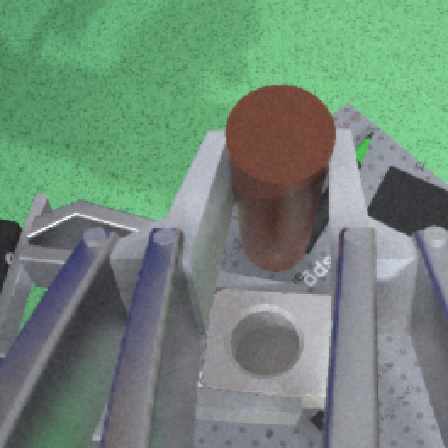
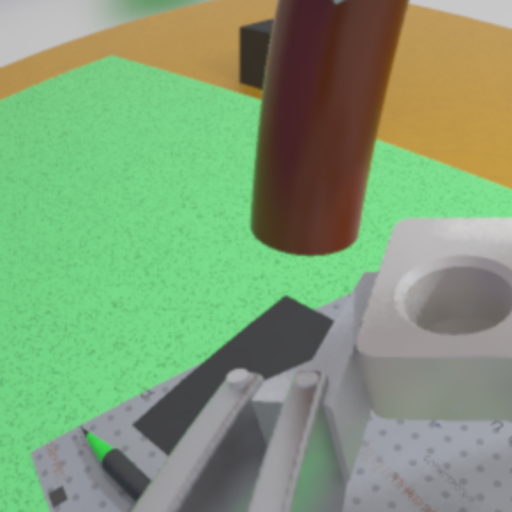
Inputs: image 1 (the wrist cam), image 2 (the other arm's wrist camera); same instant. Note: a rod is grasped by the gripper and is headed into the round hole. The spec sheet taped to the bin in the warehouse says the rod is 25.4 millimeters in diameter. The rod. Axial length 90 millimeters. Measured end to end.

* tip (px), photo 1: (274, 239)
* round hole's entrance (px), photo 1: (263, 340)
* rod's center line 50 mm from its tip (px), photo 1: (276, 193)
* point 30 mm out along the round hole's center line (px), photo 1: (256, 308)
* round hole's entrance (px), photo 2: (458, 291)
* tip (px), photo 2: (304, 226)
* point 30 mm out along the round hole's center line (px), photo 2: (452, 172)
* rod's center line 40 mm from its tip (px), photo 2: (332, 51)
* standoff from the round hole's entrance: 16.4 mm
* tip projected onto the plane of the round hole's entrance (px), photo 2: (317, 285)
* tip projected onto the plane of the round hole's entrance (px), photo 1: (277, 260)
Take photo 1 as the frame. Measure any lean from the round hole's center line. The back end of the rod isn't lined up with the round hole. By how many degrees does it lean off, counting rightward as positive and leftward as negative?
+2°
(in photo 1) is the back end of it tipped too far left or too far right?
right
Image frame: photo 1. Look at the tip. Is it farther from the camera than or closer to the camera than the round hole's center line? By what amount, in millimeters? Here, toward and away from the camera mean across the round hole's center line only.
farther, 33.5 mm
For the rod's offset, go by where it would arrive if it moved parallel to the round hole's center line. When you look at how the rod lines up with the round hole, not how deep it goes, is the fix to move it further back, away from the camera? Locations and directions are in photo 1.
No
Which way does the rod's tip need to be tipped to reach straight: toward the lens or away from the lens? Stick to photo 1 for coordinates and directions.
Toward the lens, by 16°.
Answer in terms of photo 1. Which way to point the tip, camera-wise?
Toward the camera.
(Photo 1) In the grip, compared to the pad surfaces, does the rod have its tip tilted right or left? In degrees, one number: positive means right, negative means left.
-6
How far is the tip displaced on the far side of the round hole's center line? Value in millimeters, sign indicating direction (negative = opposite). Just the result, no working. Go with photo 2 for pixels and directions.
+11.7
